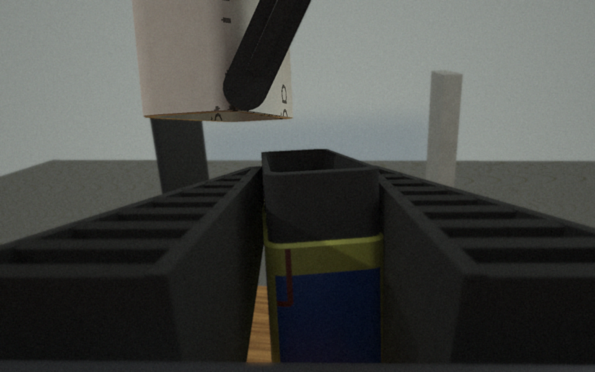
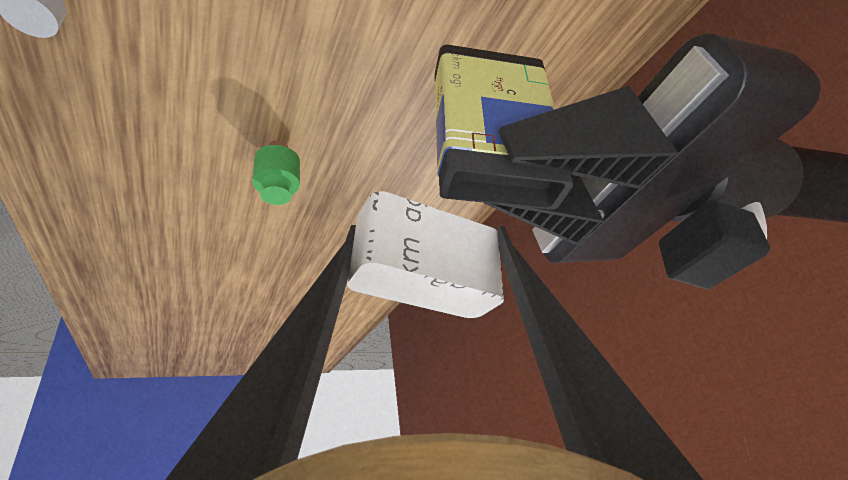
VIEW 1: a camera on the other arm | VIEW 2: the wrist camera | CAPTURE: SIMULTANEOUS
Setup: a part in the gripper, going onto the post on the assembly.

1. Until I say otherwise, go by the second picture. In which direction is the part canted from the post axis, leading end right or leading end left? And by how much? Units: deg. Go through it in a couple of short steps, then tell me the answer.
Leading end at (429,225)
30 mm back along its center line: (427,286)
If it were straight, that would be at (429,287)
The difference has a component of 2.1 px left
At about 2.48 px/mm, that's 2.1 / 2.48 = 0.8 mm
Its rear end leans asin(0.8 / 30) = 2° that way, so its leading end points right
So: Right, 2 degrees
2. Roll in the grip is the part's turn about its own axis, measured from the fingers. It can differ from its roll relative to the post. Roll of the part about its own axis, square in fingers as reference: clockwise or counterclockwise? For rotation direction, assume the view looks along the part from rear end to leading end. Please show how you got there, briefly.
Across its leading end, its midline runs from (363,205) to (487,244)
Square in the fingers, that would run from (359,223) to (498,228)
So it's rolled about 26° clockwise
So: Clockwise
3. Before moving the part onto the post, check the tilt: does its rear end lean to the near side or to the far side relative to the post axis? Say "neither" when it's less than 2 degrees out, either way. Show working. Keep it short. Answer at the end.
If it were straight, the part would be seen about 55° from end-on
It's seen about 54° from end-on
Its rear end leans 55 - 54 = 1° to the near side, so its leading end points to the far side
So: neither
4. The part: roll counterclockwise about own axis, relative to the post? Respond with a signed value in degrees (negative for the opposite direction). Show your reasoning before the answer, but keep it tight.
Across its leading end, its midline runs from (363,205) to (487,244)
Matched to the post, that would run from (359,217) to (495,233)
So it's rolled about 17° clockwise
So: -17
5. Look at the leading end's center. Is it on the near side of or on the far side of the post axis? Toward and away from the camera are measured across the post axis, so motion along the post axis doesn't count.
Far side
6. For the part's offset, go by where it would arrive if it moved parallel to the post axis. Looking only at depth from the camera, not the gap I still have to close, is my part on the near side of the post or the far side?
It's on the far side.
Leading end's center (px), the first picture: (233,118)
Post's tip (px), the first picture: (304,157)
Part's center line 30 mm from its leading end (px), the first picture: (226,12)
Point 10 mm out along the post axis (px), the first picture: (302,113)
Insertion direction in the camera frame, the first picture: [0.05, 0.99, 0.16]
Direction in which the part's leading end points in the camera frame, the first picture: [0.05, 0.99, 0.13]
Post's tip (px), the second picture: (505,190)
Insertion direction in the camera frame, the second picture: [0.00, -0.84, 0.55]
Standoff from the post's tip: 10.2 mm
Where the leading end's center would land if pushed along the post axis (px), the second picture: (428,207)
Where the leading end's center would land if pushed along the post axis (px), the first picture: (235,152)
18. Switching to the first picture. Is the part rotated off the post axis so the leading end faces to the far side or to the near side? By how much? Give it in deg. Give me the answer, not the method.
Near side, 2 degrees
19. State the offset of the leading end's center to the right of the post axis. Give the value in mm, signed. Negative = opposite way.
-17.6
